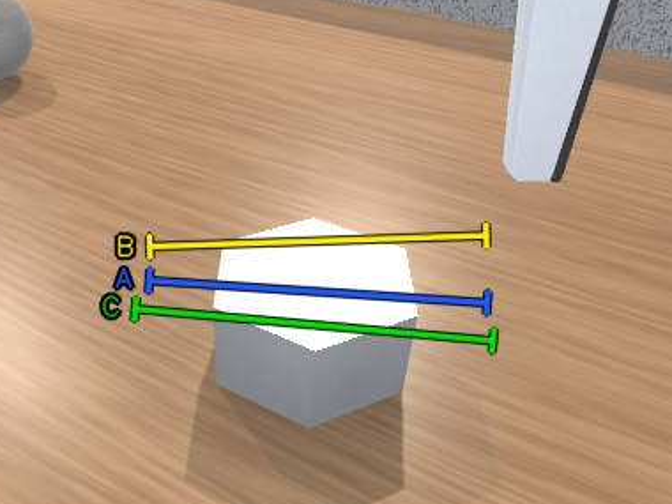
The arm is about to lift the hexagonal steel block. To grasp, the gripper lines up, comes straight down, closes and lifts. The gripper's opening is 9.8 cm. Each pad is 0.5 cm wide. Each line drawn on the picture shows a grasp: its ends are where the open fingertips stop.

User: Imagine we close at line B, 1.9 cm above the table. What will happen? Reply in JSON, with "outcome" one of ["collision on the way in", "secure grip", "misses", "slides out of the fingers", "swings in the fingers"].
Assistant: {"outcome": "slides out of the fingers"}
